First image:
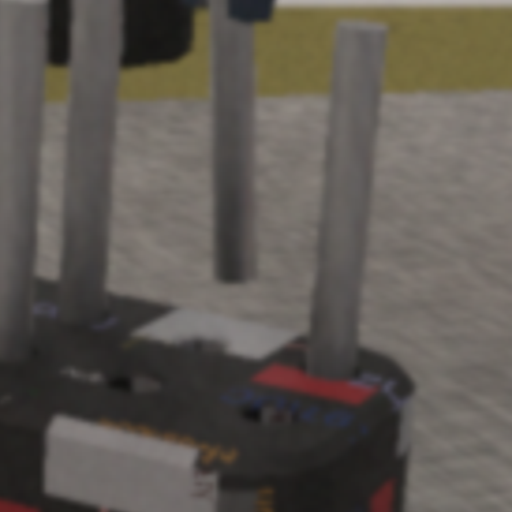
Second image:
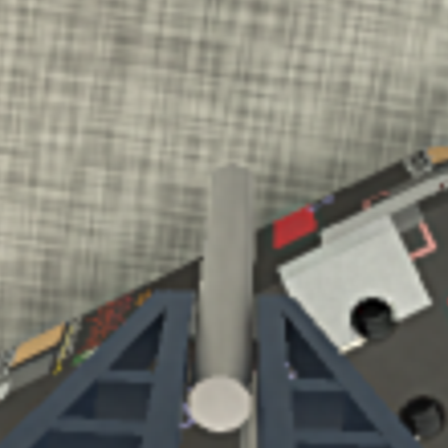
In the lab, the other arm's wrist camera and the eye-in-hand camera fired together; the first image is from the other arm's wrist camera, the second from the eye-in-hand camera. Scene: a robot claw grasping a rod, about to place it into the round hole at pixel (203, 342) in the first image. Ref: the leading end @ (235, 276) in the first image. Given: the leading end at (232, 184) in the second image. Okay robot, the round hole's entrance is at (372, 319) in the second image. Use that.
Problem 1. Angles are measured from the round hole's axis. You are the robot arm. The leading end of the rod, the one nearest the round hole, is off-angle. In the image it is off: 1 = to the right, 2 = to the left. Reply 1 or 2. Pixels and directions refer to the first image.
1
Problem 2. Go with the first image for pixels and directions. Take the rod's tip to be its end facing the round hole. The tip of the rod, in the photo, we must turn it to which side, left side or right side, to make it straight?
left
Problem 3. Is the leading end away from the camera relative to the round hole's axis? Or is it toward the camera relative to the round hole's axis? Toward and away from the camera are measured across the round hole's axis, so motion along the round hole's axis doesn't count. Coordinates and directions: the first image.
away
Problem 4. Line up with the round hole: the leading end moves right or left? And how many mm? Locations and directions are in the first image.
4 mm left
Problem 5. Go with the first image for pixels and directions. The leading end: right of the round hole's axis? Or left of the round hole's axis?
right
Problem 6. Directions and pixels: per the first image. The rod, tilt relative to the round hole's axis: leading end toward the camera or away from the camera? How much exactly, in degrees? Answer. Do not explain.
3° away
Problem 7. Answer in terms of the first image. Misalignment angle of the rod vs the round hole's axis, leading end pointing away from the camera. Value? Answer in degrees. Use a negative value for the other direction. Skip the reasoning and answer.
3
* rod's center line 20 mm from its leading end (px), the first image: (233, 142)
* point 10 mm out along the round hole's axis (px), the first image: (208, 268)
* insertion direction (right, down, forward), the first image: [-0.10, 0.96, 0.26]
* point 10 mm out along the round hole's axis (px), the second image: (378, 344)
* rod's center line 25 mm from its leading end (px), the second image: (228, 254)
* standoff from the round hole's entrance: 0 mm
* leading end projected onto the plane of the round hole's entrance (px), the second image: (232, 183)
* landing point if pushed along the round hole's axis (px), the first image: (235, 280)
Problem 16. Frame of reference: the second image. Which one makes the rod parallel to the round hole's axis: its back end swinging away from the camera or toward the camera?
toward
